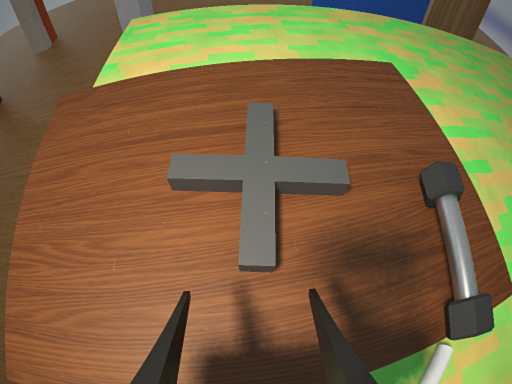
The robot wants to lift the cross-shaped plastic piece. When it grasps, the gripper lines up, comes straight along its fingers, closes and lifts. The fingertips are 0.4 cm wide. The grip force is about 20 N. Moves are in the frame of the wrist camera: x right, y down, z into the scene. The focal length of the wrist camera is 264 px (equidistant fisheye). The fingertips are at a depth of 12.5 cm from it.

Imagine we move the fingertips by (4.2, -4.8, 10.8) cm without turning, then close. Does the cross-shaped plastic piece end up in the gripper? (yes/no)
no

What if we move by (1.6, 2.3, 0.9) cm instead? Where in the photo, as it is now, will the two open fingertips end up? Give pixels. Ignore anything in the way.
(225, 327) and (331, 321)

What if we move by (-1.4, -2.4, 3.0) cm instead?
(177, 237) and (277, 237)

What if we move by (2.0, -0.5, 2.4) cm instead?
(233, 272) and (333, 267)
